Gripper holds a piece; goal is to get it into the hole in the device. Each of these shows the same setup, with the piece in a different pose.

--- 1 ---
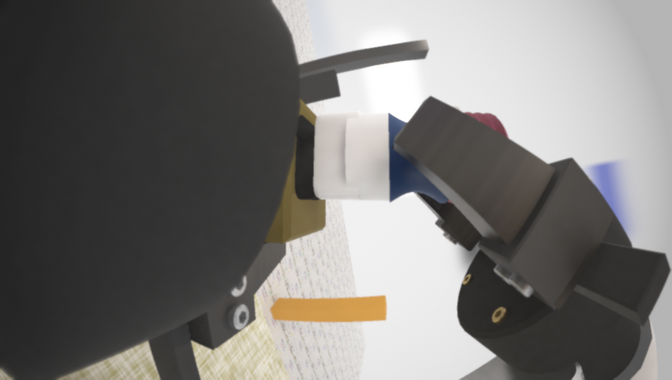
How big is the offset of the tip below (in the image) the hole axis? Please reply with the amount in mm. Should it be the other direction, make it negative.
0.0
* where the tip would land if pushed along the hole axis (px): (310, 160)
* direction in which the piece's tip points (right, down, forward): [-0.97, 0.00, 0.23]

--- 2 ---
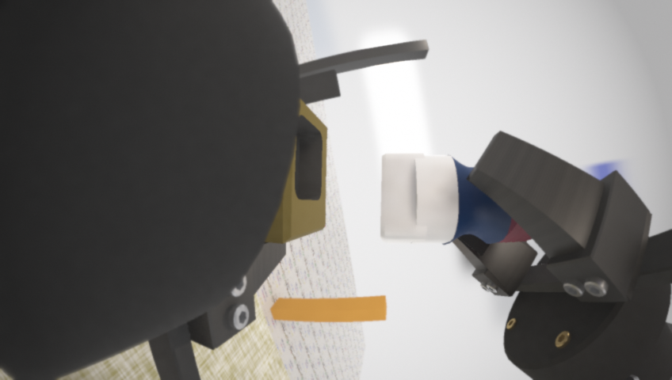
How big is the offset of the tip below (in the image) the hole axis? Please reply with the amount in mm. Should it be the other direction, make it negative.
+13.5
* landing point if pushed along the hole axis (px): (312, 200)
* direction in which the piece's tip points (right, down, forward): [-0.97, 0.00, 0.23]

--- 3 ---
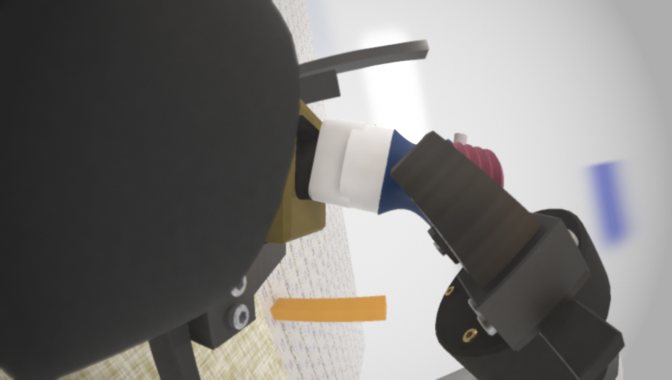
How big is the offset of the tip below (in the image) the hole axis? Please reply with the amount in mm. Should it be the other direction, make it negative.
+0.2
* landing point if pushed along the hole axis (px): (312, 161)
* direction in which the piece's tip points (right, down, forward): [-0.95, -0.20, 0.24]

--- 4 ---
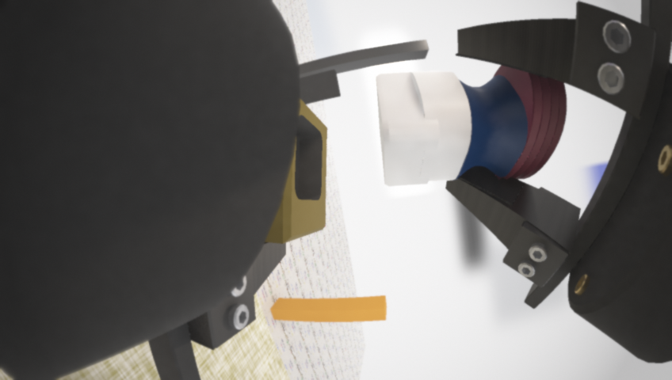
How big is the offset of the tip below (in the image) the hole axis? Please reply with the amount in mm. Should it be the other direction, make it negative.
-8.7
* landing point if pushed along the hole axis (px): (301, 134)
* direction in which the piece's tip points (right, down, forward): [-0.98, 0.06, 0.17]

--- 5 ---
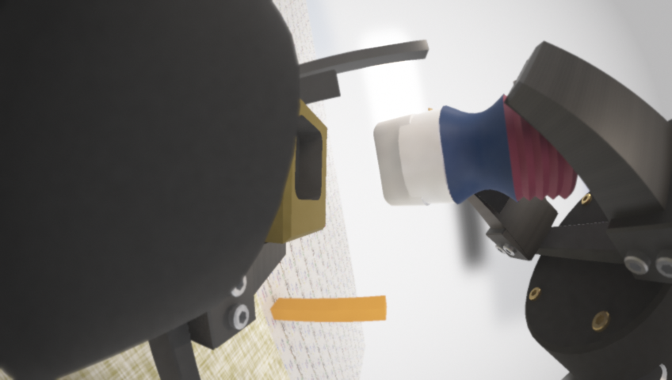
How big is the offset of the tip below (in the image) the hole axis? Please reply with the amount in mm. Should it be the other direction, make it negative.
+0.7
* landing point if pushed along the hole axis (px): (314, 162)
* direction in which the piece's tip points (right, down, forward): [-0.70, 0.05, 0.71]

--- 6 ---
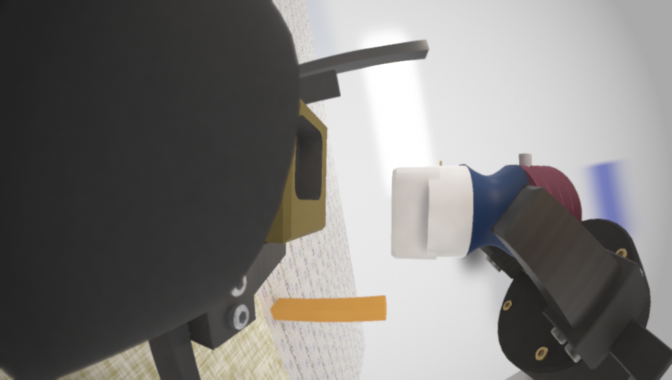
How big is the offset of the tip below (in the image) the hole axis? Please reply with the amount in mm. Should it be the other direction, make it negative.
+15.6
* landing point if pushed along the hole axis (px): (309, 207)
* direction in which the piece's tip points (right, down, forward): [-0.95, 0.00, 0.32]

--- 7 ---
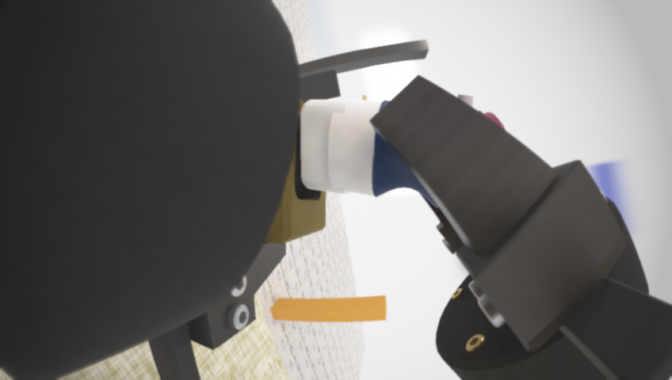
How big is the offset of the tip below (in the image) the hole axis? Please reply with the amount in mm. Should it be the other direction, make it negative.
-6.5
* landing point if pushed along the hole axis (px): (306, 141)
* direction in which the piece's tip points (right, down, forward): [-0.93, -0.15, 0.33]

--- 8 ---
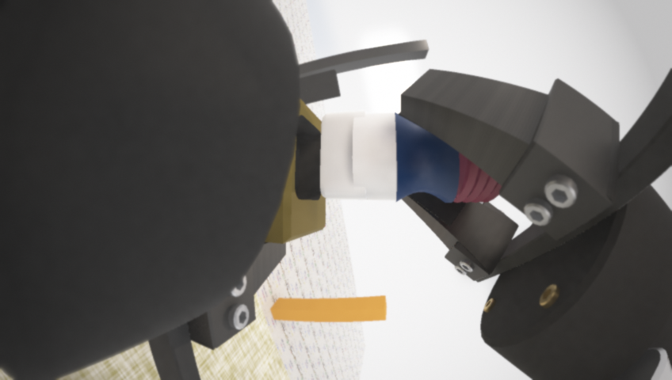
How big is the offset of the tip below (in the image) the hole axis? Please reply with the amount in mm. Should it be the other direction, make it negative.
-0.1
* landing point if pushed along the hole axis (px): (310, 160)
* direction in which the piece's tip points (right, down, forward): [-0.97, 0.00, 0.23]
